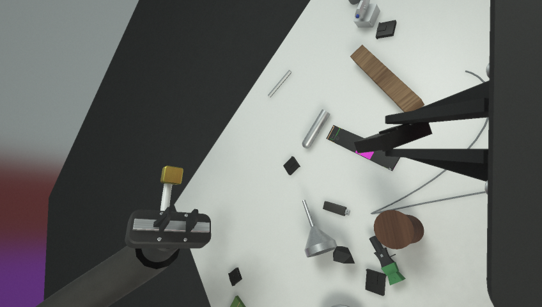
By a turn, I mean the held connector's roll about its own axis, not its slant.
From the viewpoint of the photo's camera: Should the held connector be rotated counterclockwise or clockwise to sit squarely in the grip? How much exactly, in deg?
18° clockwise
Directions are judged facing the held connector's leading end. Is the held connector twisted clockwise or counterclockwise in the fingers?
Clockwise
